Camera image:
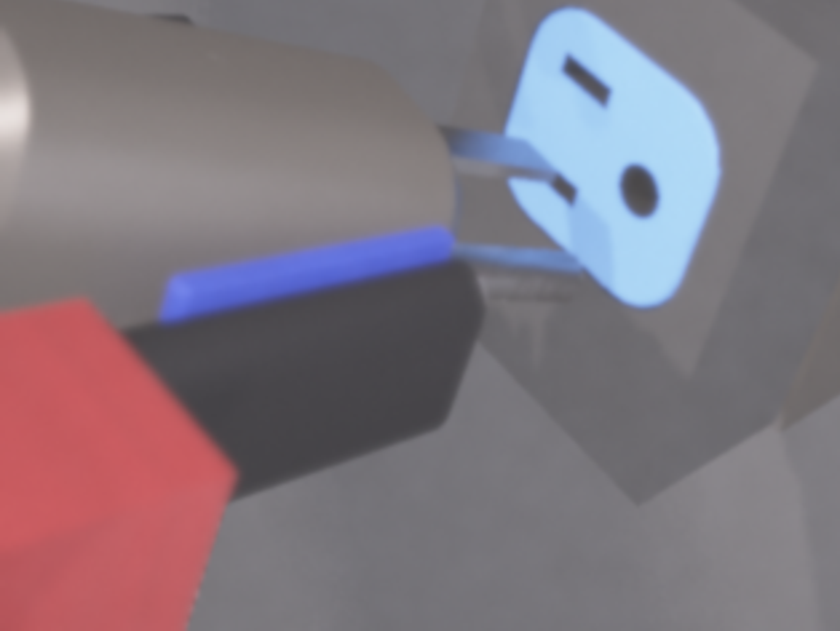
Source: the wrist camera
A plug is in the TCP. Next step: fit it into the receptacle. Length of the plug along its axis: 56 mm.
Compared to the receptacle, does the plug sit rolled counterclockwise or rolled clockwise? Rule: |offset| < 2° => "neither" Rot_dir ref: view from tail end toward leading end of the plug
Counterclockwise
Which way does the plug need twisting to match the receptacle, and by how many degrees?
Clockwise, 4.1°
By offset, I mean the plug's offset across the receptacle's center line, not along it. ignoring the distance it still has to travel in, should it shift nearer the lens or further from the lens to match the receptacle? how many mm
nearer the lens, 3 mm
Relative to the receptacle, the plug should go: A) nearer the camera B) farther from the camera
A
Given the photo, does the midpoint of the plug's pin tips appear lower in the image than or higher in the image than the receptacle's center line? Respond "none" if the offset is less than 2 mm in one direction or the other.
Lower
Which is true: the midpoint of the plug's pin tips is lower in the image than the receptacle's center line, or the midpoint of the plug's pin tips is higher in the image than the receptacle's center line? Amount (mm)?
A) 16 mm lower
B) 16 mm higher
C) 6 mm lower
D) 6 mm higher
C
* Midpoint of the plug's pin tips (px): (539, 243)
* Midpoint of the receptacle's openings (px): (601, 158)
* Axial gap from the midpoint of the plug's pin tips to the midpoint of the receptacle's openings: 8 mm
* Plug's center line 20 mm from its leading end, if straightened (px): (360, 308)
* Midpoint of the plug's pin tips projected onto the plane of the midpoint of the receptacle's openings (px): (598, 222)
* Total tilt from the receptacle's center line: 19.8°
